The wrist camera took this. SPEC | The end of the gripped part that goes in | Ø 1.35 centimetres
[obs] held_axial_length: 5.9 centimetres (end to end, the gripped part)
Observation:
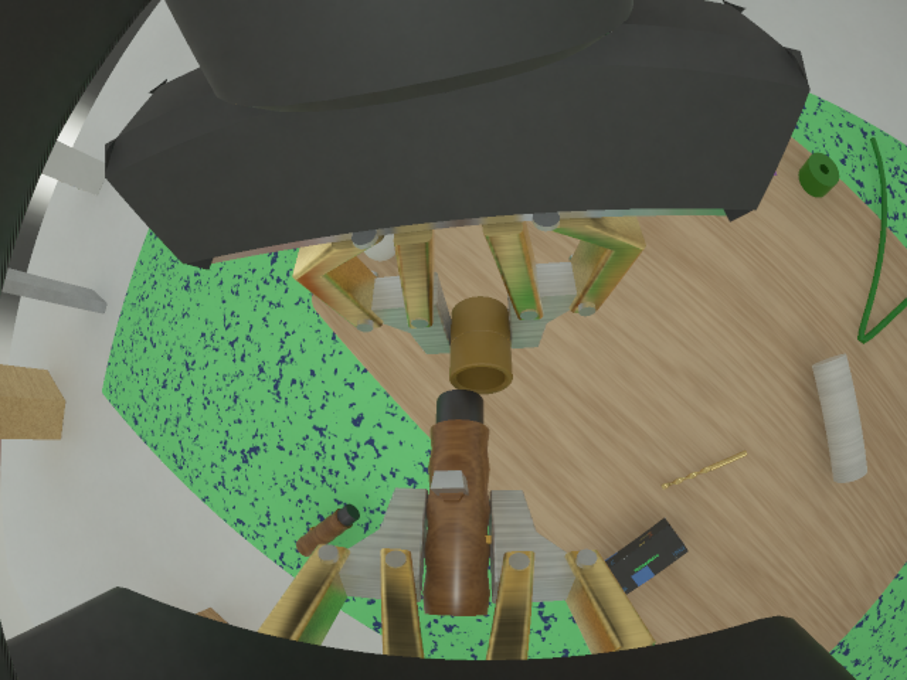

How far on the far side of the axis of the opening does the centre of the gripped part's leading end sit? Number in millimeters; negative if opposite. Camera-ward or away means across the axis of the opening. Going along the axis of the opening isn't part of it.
+4.1

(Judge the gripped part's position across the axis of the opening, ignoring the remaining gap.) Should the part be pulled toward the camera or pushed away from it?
pulled
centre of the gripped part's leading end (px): [460, 399]
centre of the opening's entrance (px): [481, 380]
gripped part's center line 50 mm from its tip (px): [456, 578]
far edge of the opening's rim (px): [480, 392]
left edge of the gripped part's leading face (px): [438, 399]
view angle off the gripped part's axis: 63.3 degrees
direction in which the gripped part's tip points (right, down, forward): [0.02, -0.82, 0.57]
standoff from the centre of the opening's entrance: 4.0 mm
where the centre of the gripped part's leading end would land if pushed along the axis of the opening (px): [460, 387]
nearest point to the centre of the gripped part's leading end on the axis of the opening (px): [481, 393]
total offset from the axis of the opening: 7.2 mm
